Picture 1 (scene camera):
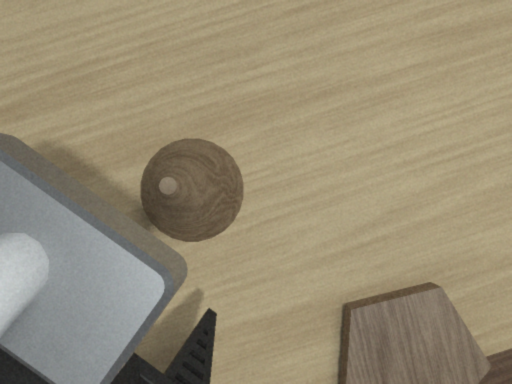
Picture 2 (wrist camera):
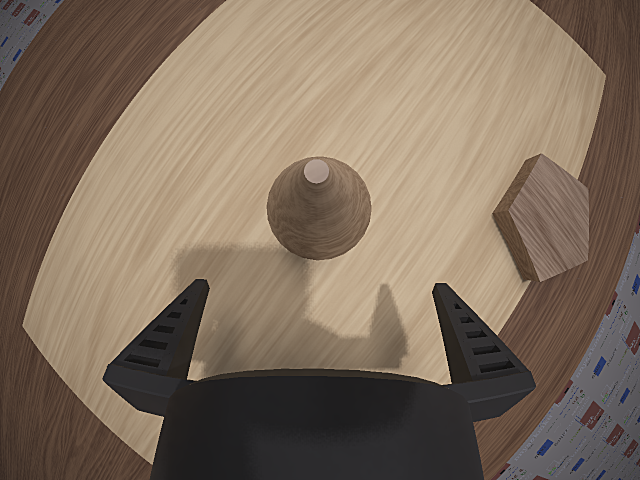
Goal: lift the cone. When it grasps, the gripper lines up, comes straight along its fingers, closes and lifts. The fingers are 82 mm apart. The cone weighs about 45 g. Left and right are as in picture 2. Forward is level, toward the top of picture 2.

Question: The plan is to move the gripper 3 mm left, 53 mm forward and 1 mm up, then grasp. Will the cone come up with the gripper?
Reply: Yes.

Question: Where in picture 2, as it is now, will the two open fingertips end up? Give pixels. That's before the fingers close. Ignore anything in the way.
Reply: (204, 142) and (424, 143)

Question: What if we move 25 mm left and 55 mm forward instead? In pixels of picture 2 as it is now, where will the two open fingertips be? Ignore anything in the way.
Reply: (156, 142) and (363, 136)

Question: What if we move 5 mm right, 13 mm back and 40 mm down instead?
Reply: (248, 300) and (413, 302)
